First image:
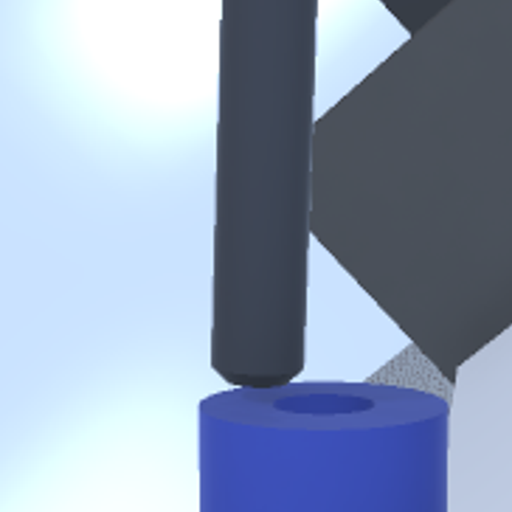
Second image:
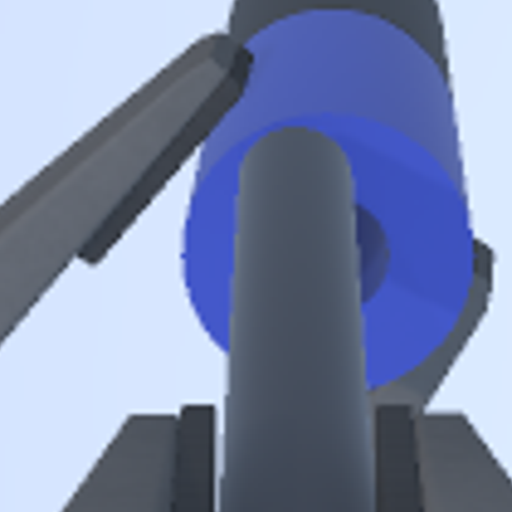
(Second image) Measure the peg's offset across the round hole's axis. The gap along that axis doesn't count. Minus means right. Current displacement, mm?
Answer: 2.3 mm
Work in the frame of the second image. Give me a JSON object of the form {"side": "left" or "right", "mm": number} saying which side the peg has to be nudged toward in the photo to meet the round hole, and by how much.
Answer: {"side": "right", "mm": 2.3}
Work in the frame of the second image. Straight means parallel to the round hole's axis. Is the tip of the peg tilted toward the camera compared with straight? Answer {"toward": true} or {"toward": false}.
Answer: {"toward": true}
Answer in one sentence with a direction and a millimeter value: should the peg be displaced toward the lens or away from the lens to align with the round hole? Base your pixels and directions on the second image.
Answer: It should be displaced 5.3 mm away from the lens.
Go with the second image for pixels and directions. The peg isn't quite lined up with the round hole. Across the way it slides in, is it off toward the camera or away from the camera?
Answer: toward
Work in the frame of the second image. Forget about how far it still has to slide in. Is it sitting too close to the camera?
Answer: Yes
